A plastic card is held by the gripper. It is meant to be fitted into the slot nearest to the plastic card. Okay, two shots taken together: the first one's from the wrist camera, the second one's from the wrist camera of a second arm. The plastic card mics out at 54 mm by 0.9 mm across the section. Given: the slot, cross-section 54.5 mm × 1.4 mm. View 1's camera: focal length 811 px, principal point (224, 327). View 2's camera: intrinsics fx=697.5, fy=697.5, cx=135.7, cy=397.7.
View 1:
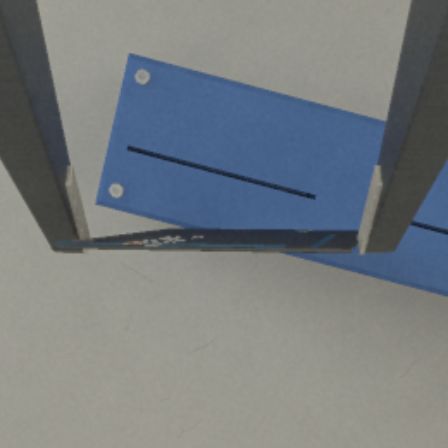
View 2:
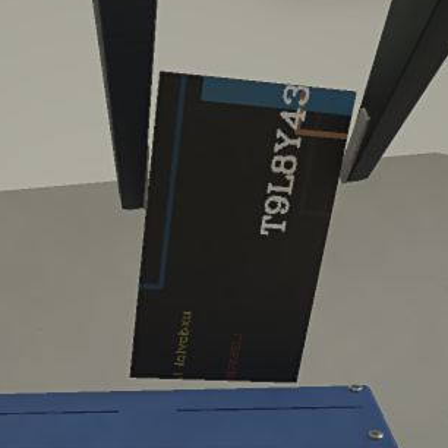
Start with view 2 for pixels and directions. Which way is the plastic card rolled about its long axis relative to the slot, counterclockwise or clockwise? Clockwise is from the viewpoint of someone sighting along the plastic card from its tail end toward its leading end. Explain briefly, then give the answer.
Across its leading end, its midline runs from (134, 377) to (291, 382)
Matched to the slot, that would run from (134, 369) to (296, 391)
So it's rolled about 15° counterclockwise
Answer: Counterclockwise
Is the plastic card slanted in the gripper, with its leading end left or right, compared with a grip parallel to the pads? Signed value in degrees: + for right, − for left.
-11
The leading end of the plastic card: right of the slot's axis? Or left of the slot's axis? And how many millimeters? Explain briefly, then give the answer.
Leading end at (214, 380), slot at (267, 408)
Gap along the axis ≈ 4.5 mm
Pushed straight in, it lands at (215, 393)
Its miss has a component of 52.2 px left
Scale that way ≈ 3.29 px/mm
Offset = 52.2 / 3.29 = 15.9 mm
Answer: 15.9 mm left
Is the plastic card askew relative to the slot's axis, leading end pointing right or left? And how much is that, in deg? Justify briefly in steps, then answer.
Leading end at (214, 380)
50 mm back along its center line: (239, 219)
If it were straight, that would be at (209, 218)
The difference has a component of 29.9 px right
At about 3.54 px/mm, that's 29.9 / 3.54 = 8.4 mm
Its tail end leans asin(8.4 / 50) = 10° that way, so its leading end points left
Answer: 10° left
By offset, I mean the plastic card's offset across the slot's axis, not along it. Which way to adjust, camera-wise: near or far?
Near.
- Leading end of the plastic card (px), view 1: (264, 230)
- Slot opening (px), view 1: (221, 172)
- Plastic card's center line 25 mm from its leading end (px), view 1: (250, 234)
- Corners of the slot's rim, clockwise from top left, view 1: (131, 146), (312, 194), (311, 199), (129, 151)
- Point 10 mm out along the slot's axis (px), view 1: (220, 173)
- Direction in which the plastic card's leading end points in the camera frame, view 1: [0.19, -0.15, 0.97]
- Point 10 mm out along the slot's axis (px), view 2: (267, 377)
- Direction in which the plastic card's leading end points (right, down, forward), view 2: [-0.09, 0.90, 0.42]
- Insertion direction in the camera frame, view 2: [0.08, 0.91, 0.40]
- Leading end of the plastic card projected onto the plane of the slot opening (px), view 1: (264, 229)
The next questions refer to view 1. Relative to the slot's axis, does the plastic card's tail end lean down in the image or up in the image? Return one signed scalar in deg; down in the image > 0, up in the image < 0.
-2
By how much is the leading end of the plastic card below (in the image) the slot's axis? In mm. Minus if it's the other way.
15.8
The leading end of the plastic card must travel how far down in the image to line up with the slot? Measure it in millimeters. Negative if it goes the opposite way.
-15.8
